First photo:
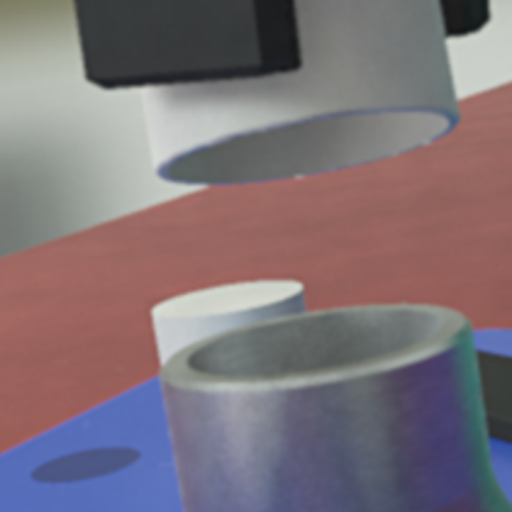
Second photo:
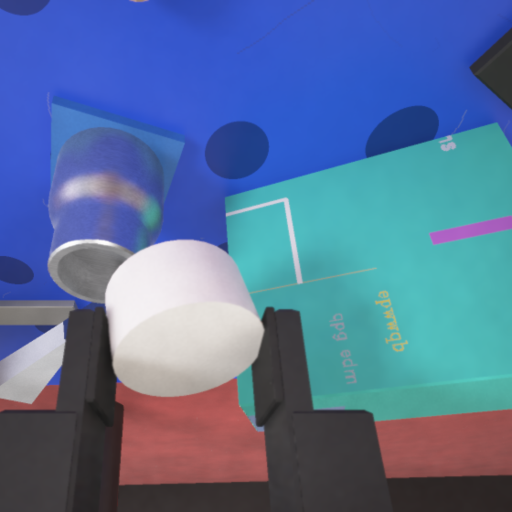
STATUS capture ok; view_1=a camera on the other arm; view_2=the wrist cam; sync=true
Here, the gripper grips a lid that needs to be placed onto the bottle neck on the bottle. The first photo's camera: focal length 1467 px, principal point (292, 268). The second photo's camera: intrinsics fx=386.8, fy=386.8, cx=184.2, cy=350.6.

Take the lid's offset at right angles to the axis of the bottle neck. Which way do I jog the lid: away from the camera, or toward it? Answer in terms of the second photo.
away
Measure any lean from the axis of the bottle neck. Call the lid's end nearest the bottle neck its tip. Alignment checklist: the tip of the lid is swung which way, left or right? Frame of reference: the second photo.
left
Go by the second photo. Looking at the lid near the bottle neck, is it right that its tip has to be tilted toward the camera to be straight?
Yes
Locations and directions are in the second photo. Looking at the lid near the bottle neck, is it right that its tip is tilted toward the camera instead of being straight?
No
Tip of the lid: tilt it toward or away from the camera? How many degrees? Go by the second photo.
Toward, 11°
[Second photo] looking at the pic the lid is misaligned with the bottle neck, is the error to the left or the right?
to the right
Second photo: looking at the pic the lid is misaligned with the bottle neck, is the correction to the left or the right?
to the left
